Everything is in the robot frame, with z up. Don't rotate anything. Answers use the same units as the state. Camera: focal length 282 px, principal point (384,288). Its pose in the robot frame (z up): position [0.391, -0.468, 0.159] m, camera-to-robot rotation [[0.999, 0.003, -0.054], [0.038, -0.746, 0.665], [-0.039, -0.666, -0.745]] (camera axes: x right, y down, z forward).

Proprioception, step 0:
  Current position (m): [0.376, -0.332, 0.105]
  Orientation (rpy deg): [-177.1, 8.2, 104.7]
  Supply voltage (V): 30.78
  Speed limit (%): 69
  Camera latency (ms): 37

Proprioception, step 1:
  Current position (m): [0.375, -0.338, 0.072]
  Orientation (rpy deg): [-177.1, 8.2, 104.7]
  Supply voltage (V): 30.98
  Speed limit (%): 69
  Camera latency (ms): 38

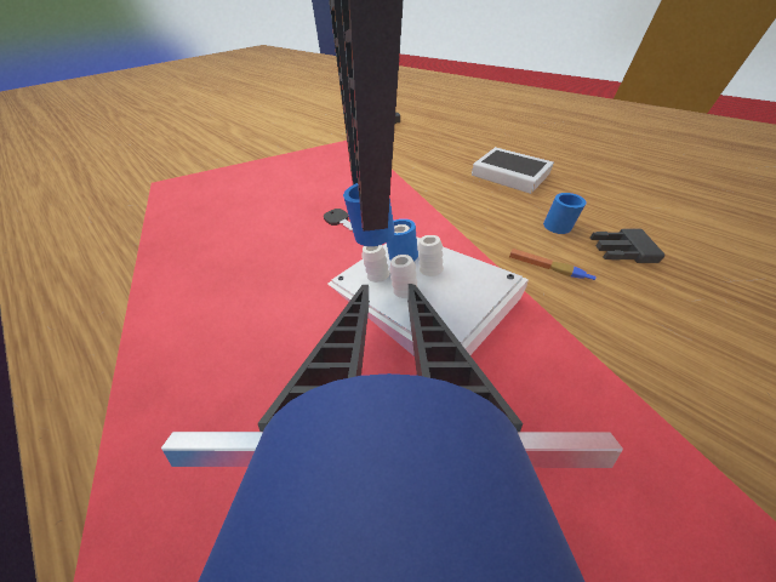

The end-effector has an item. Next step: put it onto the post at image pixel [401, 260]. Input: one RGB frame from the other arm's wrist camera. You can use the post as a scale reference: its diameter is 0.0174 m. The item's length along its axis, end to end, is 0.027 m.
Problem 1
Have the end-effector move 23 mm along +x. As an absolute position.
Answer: [0.398, -0.338, 0.072]
